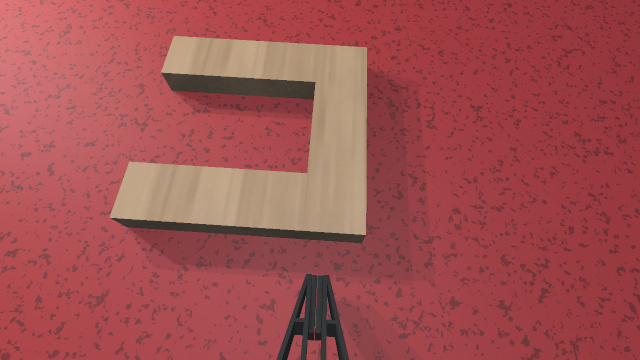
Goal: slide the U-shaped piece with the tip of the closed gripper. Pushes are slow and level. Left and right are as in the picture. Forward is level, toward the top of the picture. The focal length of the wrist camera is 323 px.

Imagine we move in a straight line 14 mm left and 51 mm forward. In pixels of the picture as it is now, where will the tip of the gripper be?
(287, 165)

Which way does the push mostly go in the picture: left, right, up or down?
up

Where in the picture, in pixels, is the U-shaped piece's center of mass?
(273, 130)

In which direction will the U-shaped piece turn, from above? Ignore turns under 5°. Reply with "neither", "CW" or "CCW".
neither

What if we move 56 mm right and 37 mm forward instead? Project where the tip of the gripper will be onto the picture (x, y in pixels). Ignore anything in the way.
(441, 195)
